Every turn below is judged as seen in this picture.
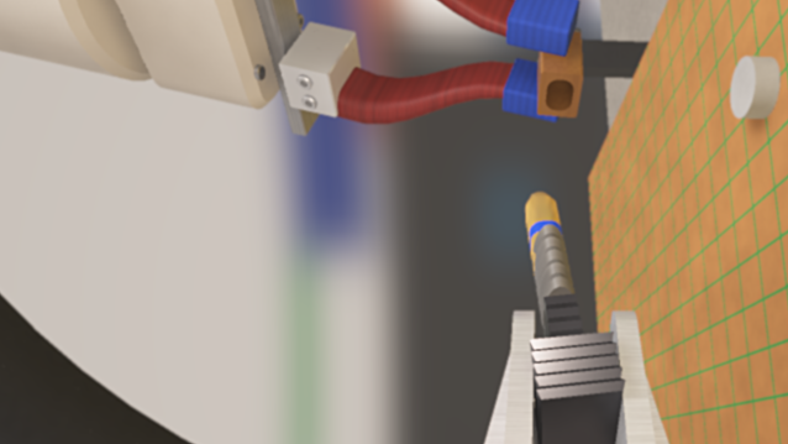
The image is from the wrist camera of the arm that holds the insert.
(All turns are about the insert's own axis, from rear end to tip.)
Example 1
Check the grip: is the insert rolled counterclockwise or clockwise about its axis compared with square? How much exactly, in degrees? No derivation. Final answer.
Counterclockwise, 0.4°
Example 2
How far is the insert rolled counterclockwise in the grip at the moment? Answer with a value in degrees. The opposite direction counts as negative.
0.4
